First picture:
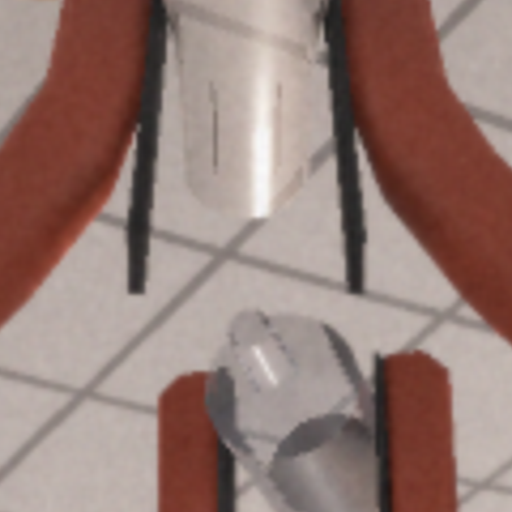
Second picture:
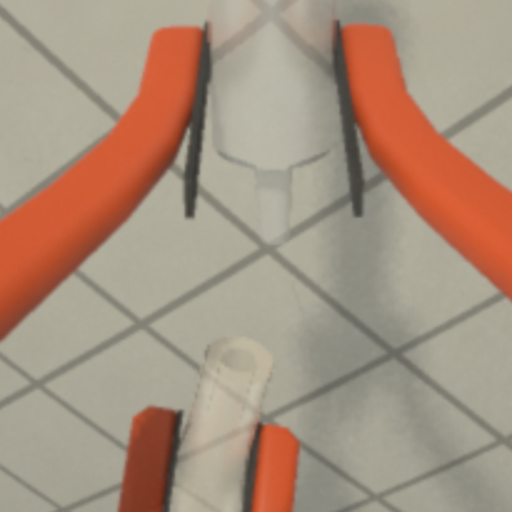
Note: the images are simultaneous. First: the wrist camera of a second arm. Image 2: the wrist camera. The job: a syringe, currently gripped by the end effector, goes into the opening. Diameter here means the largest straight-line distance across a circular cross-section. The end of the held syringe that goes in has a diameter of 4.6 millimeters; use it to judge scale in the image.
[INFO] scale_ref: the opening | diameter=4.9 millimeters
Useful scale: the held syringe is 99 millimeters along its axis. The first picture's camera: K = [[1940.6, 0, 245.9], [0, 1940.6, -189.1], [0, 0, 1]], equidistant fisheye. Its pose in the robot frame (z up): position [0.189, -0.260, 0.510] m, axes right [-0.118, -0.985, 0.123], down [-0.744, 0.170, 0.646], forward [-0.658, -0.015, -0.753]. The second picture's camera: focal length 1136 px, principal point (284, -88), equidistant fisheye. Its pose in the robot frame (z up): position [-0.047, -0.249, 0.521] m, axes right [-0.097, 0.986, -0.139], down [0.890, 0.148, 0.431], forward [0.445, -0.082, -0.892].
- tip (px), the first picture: (248, 328)
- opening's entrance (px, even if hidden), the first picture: (246, 163)
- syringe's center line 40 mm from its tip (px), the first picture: (332, 474)
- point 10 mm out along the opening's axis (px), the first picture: (246, 230)
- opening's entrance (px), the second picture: (239, 360)
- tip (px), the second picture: (274, 236)
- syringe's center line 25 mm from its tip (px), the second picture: (272, 54)
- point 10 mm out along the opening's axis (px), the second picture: (254, 307)
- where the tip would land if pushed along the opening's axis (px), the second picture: (237, 369)
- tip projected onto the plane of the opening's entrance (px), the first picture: (248, 184)
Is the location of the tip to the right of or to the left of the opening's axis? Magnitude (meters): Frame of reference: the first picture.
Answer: right, 0.0002 m
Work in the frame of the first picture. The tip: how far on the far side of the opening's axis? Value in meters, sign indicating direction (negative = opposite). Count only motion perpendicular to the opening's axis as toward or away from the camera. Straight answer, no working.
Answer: -0.0019
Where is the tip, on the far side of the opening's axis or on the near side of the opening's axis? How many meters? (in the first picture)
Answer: near side, 0.0019 m
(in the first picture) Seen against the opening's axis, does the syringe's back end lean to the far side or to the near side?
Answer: far side
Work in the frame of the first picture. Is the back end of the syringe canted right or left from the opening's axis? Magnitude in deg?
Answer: right, 13°
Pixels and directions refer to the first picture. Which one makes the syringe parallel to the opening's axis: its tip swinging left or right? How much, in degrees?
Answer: right, 13°
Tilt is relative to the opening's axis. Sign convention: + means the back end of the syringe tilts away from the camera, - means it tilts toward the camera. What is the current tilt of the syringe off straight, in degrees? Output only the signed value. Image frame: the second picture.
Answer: +2
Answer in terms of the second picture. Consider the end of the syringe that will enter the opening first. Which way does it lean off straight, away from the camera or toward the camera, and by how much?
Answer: Toward the camera, 2°
